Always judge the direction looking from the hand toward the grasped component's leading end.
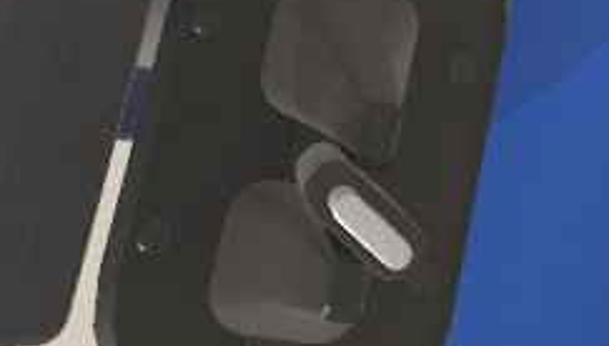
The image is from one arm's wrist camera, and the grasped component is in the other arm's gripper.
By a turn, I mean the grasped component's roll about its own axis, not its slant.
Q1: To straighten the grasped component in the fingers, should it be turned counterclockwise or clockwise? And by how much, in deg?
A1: clockwise, 31.0°
